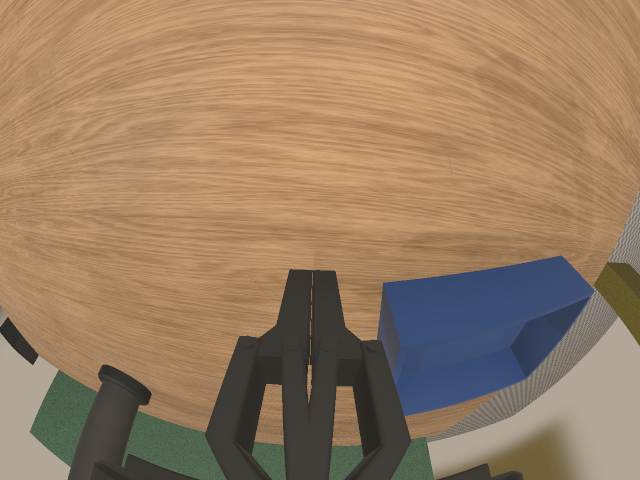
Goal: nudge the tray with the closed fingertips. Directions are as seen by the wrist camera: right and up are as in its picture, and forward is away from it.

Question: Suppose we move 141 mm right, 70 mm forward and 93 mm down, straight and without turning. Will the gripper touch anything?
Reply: Yes.

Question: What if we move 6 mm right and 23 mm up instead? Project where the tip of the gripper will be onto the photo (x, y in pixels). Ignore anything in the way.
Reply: (323, 239)

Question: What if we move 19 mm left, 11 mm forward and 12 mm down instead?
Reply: (277, 306)

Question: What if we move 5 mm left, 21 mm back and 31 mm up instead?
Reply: (296, 221)
